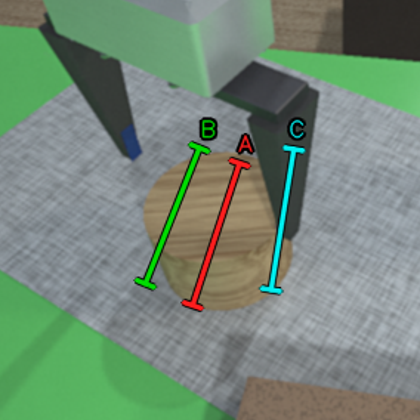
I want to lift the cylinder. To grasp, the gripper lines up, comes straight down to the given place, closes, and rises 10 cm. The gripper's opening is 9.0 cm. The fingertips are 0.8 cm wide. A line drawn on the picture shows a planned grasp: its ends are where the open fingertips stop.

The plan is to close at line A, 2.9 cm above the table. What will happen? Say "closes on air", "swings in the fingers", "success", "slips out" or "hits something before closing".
success
